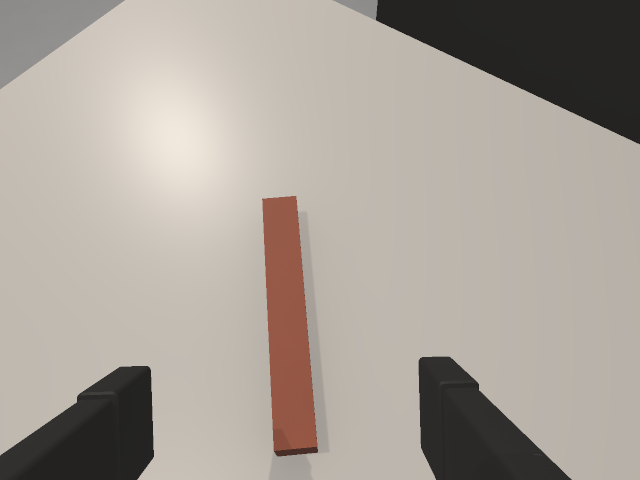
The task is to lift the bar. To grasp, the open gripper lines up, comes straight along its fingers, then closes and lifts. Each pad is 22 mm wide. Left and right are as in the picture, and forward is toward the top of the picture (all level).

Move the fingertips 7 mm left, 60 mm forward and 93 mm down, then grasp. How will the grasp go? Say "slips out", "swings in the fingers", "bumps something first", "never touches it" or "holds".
holds
